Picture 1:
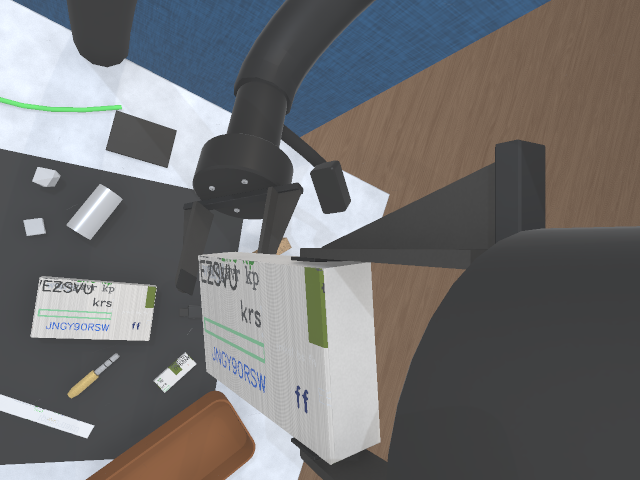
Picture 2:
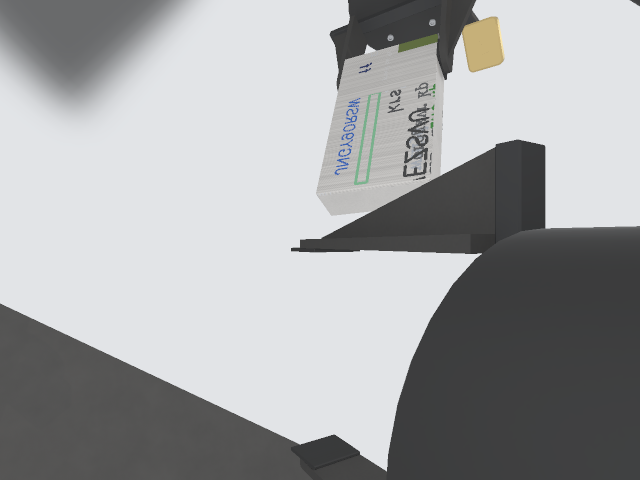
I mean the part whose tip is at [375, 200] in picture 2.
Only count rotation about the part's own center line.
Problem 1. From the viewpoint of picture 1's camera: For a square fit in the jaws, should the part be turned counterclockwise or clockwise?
Clockwise

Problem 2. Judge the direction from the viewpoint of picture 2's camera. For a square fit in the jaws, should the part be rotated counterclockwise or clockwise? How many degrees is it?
4° counterclockwise
